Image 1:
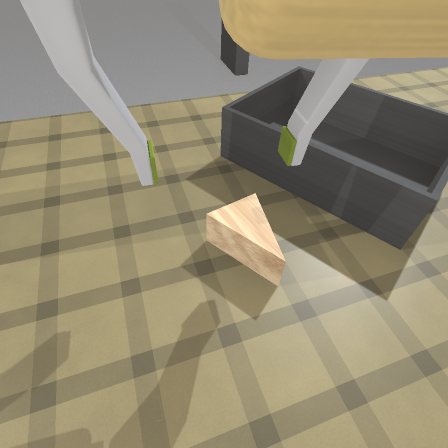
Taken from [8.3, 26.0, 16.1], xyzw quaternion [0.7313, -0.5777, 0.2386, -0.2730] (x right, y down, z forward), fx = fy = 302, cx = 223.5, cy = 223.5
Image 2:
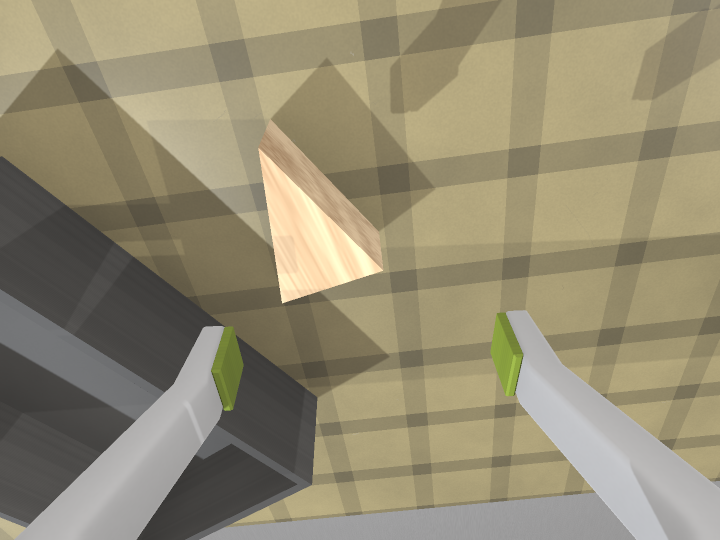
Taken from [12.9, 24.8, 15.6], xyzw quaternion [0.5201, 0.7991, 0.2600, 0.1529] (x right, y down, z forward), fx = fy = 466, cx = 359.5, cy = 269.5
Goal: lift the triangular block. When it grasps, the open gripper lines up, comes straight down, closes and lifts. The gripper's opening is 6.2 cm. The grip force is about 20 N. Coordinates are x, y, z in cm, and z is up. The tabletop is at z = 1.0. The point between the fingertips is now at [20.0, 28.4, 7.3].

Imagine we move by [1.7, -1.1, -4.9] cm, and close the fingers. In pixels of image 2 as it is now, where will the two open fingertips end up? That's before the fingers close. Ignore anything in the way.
[219, 267] and [400, 258]

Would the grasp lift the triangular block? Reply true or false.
true
